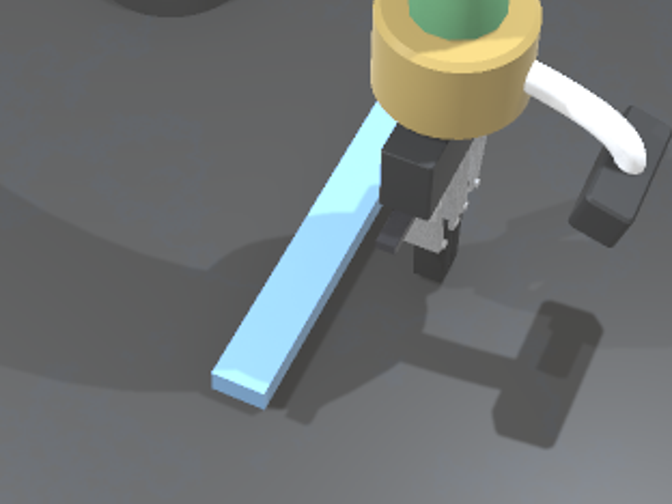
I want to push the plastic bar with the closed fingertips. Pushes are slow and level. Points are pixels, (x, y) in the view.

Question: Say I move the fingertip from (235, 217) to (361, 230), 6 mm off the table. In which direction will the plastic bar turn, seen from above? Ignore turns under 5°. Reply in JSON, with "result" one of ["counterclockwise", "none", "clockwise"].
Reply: {"result": "none"}

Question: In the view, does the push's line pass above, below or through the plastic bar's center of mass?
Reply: Through it

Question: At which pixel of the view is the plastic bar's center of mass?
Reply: (334, 229)

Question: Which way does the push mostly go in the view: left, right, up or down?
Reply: right
